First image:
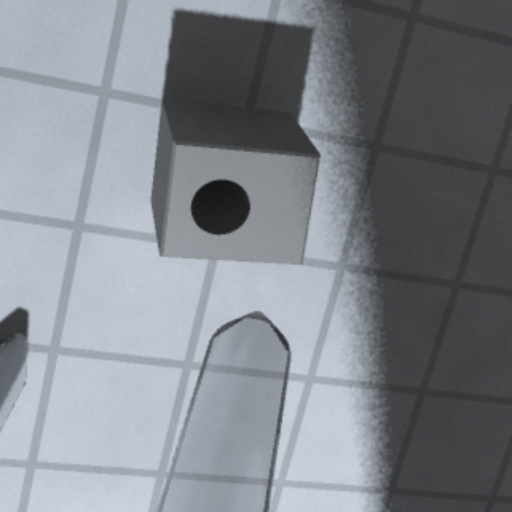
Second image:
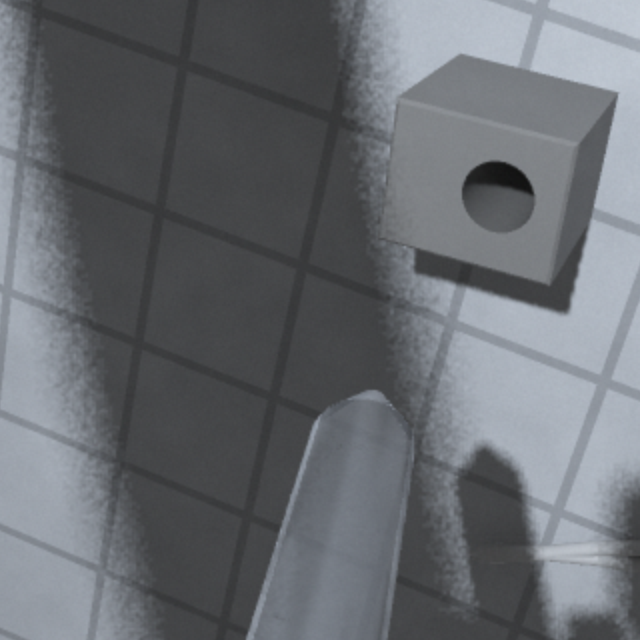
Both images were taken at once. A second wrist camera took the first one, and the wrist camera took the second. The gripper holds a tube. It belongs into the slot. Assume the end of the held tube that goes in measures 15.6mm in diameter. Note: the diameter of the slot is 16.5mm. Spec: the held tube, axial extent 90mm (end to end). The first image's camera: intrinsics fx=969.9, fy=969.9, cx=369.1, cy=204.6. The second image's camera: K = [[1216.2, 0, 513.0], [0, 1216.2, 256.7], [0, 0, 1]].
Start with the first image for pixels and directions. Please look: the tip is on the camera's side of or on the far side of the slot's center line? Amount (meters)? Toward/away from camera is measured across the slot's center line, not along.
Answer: camera's side, 0.0071 m

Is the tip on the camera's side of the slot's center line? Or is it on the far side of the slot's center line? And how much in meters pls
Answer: camera's side, 0.0071 m

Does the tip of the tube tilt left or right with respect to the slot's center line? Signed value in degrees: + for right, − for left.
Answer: +14.6

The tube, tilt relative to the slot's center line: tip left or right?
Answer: right
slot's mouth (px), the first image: [220, 207]
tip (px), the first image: [257, 319]
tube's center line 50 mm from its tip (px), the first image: [221, 477]
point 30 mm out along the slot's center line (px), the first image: [235, 249]
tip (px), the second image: [372, 400]
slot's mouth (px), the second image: [498, 197]
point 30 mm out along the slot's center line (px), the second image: [456, 245]
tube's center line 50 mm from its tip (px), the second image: [327, 598]
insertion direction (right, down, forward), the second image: [0.26, -0.36, 0.90]
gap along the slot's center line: 0.0815 m
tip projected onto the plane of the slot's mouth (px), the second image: [508, 227]
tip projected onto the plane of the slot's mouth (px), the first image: [211, 185]

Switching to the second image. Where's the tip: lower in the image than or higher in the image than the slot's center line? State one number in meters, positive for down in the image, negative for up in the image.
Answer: +0.0068

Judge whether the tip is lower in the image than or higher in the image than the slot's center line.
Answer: lower
